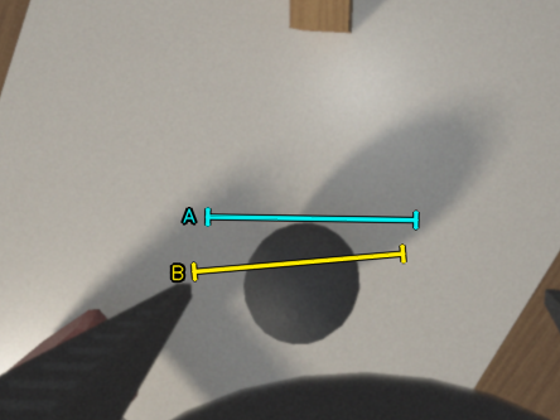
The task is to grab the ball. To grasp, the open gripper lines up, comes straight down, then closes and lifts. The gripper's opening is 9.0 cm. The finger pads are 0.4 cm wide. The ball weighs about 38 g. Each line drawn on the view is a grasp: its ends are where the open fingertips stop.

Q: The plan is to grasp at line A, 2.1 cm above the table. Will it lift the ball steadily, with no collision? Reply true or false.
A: false
